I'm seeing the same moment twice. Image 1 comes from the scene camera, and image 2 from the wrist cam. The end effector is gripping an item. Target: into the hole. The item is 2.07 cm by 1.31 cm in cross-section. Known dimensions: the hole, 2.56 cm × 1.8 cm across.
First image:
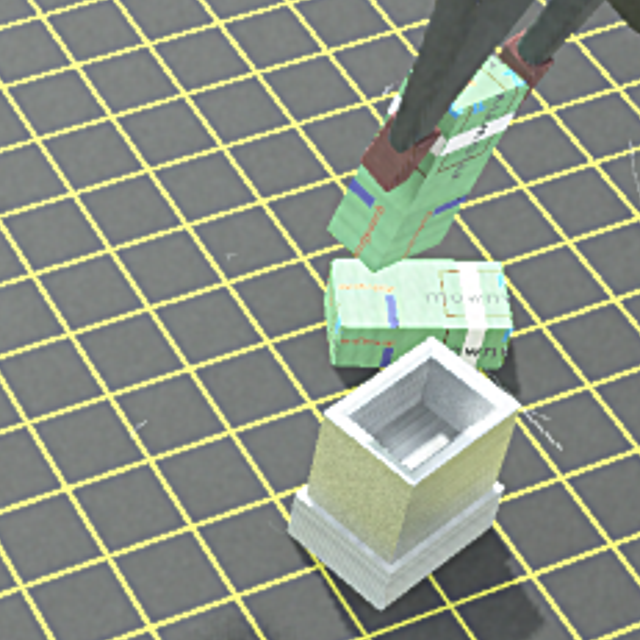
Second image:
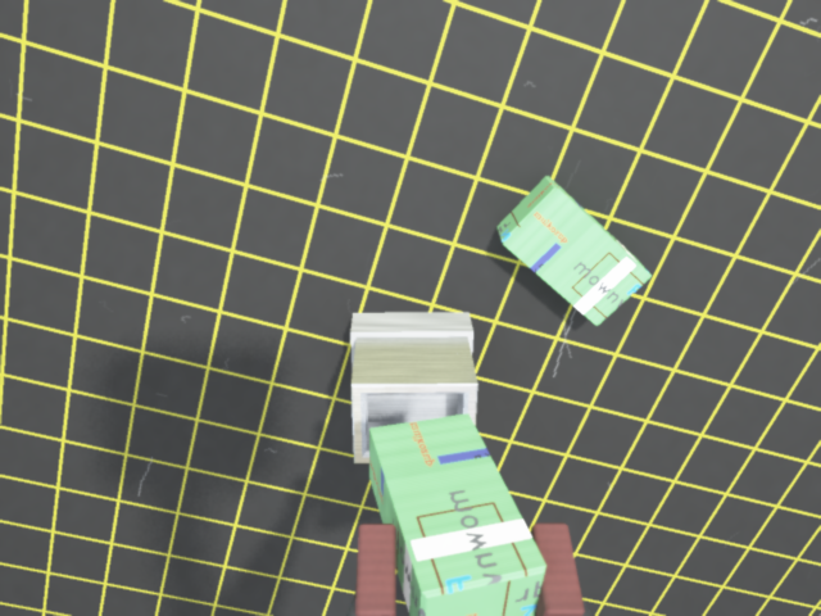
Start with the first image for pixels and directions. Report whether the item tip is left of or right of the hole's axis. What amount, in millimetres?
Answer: 15.9 mm left
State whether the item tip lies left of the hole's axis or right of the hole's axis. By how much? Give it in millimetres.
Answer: 15.9 mm left
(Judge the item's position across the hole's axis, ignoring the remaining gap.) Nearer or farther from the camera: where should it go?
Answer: nearer
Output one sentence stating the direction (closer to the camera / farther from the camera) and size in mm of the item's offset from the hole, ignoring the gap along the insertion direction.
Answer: The item is 9.8 mm farther from the camera.
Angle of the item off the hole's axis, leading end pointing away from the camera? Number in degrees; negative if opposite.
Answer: -8
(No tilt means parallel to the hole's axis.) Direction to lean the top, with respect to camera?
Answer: Toward the camera.
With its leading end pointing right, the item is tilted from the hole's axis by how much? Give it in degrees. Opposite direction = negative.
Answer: -13
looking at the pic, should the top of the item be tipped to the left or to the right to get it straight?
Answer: left
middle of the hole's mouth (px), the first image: [423, 407]
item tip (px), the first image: [382, 239]
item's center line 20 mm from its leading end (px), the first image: [426, 158]
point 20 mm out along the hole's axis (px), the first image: [442, 339]
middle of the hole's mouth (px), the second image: [414, 425]
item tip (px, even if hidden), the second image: [417, 442]
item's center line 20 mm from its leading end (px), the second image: [446, 516]
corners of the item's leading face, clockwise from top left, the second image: [372, 428], [463, 414], [459, 456], [372, 470]
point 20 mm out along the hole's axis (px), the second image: [416, 474]
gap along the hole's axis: 33.0 mm
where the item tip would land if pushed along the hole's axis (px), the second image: [413, 363]
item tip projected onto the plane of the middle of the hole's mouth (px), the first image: [355, 355]
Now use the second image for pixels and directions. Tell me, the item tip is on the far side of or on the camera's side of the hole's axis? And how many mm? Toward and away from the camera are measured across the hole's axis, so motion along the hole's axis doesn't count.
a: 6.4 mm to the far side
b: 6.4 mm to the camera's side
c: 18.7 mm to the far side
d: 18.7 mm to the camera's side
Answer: d
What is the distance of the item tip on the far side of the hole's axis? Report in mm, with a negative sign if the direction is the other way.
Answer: -18.7
